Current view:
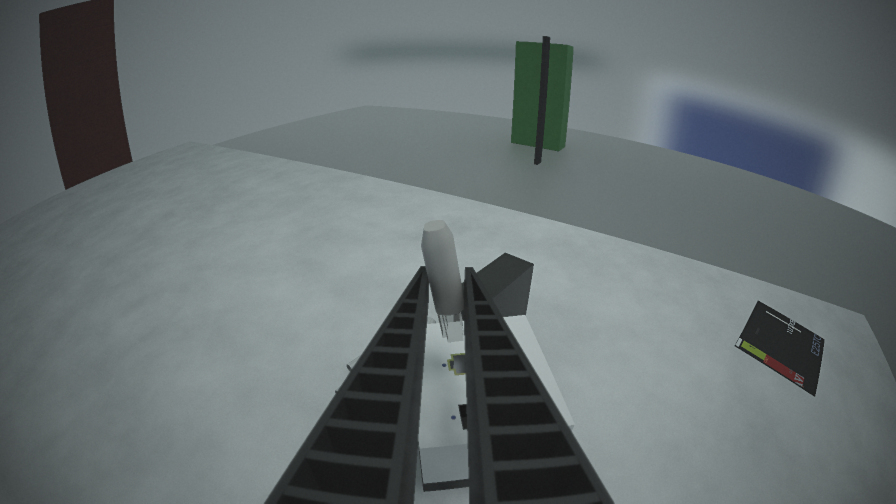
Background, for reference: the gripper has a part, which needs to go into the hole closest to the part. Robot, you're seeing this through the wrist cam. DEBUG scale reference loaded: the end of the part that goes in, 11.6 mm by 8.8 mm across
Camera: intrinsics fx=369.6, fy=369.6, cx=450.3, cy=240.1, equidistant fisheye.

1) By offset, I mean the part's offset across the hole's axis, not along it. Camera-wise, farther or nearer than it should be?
Nearer
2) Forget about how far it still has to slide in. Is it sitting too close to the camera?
Yes
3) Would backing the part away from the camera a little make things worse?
No
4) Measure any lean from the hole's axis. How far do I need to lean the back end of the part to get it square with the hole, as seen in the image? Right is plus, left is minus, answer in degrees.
10°
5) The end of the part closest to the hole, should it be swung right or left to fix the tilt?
It should be swung left.
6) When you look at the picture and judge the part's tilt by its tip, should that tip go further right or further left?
The tip should go further left.
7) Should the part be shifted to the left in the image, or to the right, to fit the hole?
It should be shifted to the right.
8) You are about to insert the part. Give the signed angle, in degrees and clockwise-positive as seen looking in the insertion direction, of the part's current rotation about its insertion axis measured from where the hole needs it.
+8°
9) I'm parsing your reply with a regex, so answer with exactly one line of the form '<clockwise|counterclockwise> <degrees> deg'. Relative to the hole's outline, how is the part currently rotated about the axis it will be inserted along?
clockwise 8 deg
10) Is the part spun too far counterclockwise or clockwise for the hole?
Clockwise
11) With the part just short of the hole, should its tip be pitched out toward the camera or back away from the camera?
Back away from the camera
